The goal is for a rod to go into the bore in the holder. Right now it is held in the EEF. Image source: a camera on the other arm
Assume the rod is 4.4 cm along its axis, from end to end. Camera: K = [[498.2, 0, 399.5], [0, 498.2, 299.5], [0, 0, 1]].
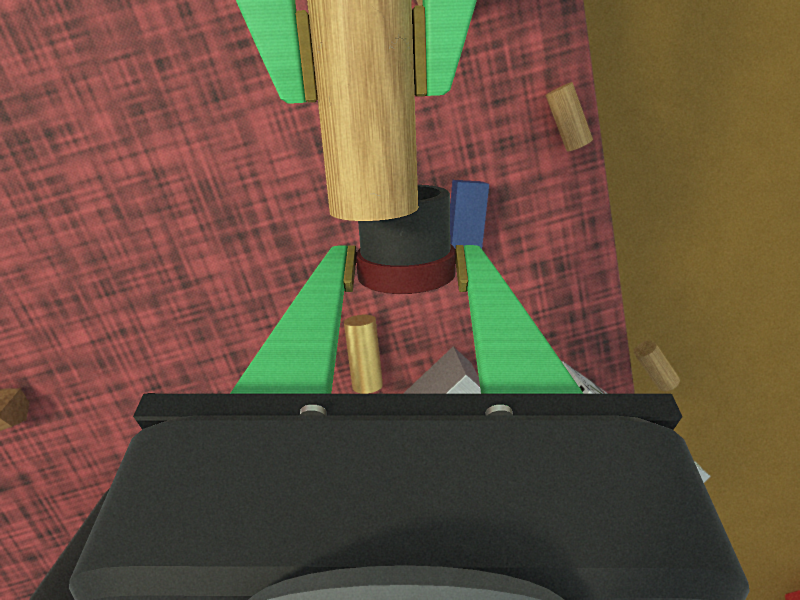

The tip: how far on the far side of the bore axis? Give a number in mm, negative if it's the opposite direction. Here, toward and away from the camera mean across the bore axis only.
-26.1
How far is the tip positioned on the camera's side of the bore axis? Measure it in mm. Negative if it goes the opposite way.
26.1
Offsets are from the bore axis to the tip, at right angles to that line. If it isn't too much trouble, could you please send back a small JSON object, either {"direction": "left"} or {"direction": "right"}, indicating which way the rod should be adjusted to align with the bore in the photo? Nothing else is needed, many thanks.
{"direction": "right"}
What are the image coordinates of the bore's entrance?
(402, 193)
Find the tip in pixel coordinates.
(374, 209)
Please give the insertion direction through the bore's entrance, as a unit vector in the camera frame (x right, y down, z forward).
[0.05, 0.91, 0.40]
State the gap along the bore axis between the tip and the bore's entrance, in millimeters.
2.2
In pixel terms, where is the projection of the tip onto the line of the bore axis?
(402, 185)
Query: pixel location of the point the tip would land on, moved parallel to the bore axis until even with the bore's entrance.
(374, 219)
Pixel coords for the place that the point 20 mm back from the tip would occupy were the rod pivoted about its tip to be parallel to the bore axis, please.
(367, 114)
